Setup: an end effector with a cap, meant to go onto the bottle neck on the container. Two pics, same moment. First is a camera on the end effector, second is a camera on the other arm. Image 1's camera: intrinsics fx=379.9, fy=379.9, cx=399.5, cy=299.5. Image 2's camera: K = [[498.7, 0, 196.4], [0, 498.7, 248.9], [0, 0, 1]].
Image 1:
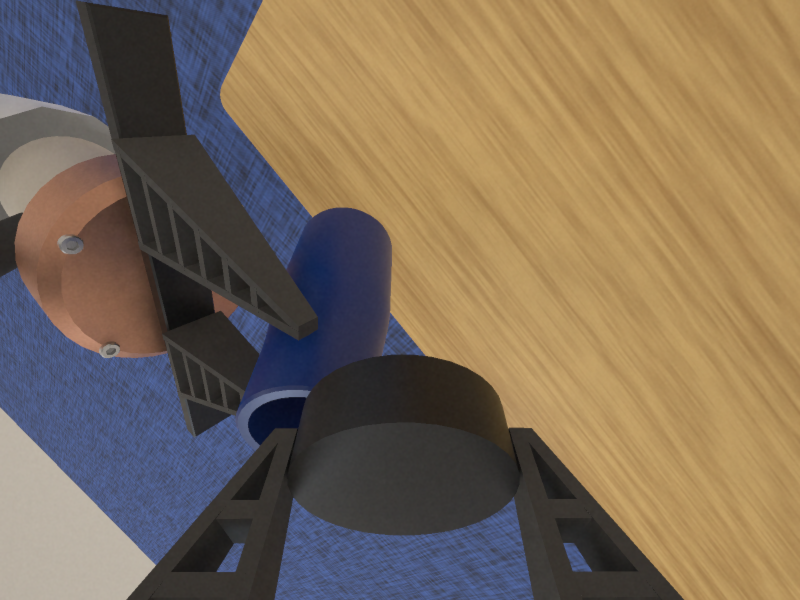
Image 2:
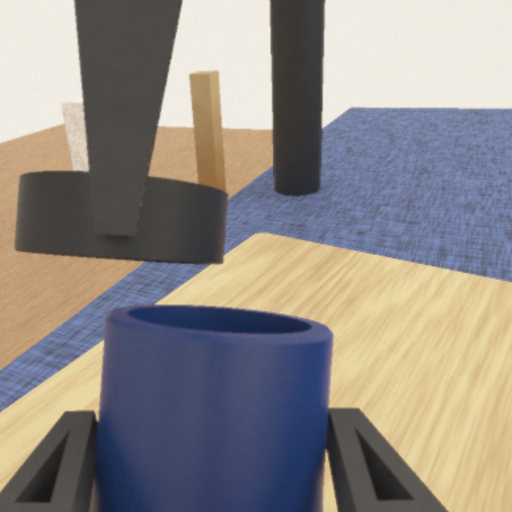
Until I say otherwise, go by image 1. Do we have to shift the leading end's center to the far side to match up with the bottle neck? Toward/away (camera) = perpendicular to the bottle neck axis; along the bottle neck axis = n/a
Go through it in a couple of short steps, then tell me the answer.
Image 1: leading end at [402, 421], bottle neck at [306, 432]
Image 2: leading end at [122, 257], bottle neck at [218, 317]
Let g be the gap along the axis, d the offset away from image 1's camera, and s the offset to the right in image 1
s ≈ 17.6 mm
In image 1 it looks -4.1 mm out along the axis: 0.85 g + 0.52 d - 0.06 s = -4.1
In image 2 it looks -16.7 mm across the axis (right is positive): 1.0 d - 0.02 s = -16.7
Solving: g = 6.4 mm, d = -16.3 mm
=> yes
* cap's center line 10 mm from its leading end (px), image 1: [403, 479]
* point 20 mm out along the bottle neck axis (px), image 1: [283, 540]
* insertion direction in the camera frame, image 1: [0.00, -0.62, 0.79]
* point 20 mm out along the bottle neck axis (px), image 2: [229, 164]
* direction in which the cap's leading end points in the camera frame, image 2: [-0.07, 1.00, 0.00]
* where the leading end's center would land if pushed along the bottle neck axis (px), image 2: [119, 296]
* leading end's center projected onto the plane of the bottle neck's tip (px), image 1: [402, 390]
